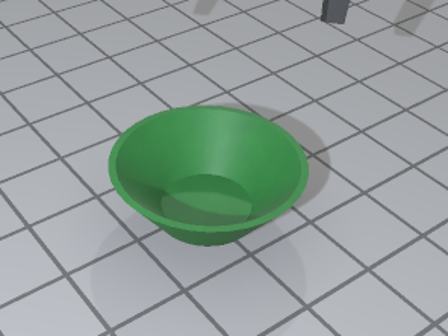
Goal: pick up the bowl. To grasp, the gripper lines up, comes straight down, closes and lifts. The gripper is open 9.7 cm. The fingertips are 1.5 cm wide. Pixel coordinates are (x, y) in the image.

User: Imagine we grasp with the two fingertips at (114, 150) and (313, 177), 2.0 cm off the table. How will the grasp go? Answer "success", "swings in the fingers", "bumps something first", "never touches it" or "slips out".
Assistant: success
